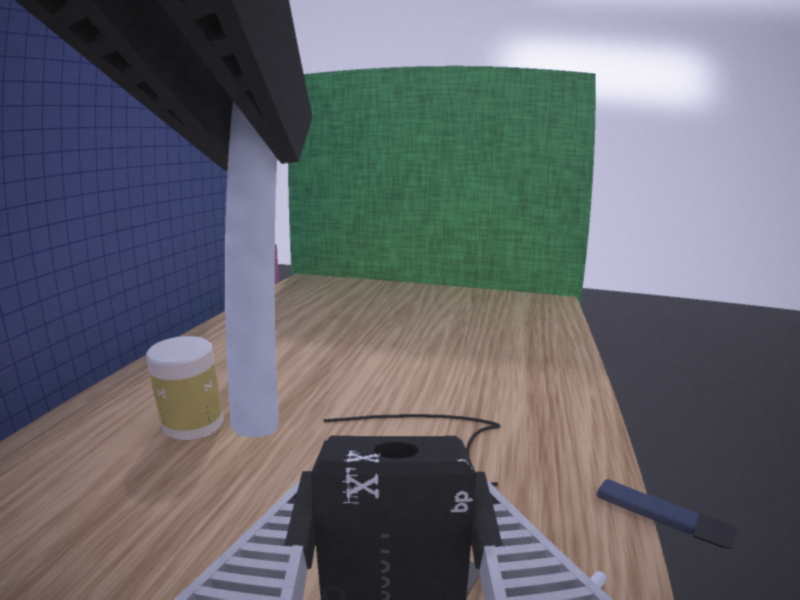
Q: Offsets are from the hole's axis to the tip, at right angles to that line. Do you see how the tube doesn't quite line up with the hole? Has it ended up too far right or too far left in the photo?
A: It's ended up too far left.
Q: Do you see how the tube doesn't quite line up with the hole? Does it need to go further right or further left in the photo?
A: It needs to go further right.
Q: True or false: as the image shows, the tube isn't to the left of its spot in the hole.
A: False
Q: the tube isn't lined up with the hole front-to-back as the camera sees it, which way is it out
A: forward, toward the camera
